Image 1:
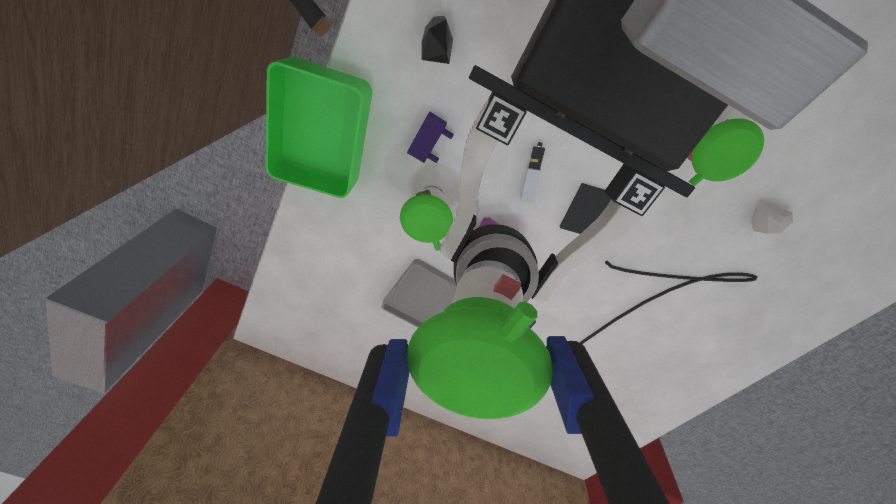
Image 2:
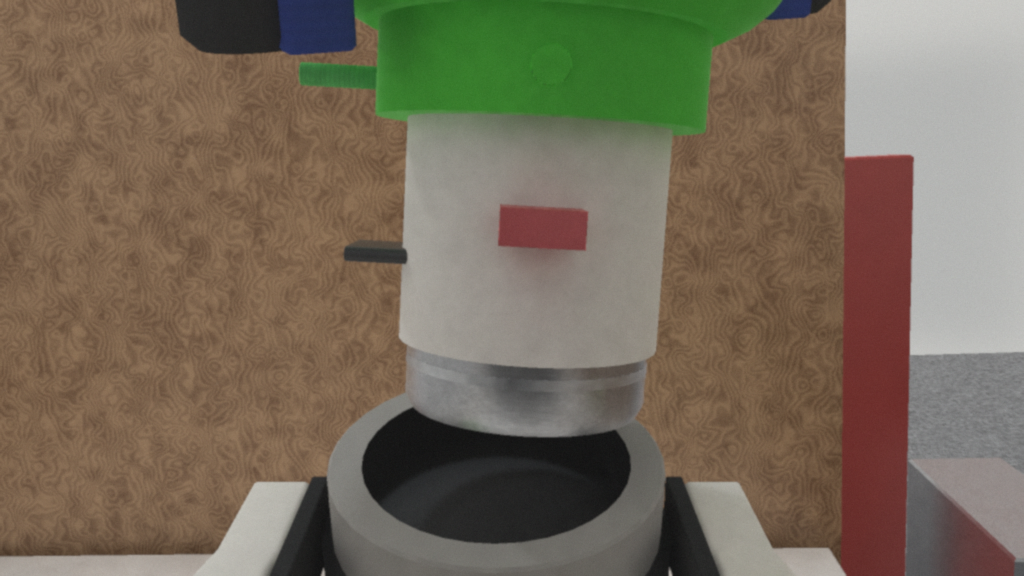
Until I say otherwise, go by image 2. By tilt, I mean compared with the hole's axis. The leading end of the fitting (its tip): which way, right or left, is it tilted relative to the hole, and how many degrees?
Left, 3°
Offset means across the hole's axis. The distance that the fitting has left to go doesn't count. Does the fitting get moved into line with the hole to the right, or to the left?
left
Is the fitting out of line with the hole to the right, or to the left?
right
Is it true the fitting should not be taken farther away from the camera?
Yes
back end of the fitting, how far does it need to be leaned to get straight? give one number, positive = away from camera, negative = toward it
-16°
